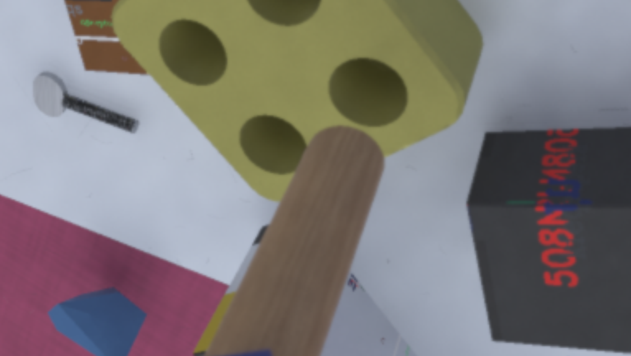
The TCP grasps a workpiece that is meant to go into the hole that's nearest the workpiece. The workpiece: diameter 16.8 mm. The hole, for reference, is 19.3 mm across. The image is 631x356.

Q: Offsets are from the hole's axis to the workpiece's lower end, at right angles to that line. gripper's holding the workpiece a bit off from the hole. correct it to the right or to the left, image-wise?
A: to the left
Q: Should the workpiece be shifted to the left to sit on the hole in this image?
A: Yes
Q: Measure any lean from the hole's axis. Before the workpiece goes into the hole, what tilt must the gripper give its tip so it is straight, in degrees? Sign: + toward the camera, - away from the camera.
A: +4°
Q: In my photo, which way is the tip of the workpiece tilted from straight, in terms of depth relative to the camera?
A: Away from the camera
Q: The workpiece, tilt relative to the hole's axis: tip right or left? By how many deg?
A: left, 2°
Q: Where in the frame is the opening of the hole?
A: (367, 93)
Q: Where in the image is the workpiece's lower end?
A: (347, 154)
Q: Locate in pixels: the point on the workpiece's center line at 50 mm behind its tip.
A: (278, 319)
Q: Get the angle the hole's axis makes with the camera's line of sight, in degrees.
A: 35°
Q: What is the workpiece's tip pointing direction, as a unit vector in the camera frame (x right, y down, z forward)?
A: [0.35, -0.55, 0.76]
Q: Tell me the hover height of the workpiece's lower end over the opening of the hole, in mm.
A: 24.6 mm
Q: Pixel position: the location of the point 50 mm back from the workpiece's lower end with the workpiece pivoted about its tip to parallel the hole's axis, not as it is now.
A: (265, 325)
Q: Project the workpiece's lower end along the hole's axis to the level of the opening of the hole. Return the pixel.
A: (375, 94)
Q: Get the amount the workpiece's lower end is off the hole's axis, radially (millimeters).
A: 2.0 mm
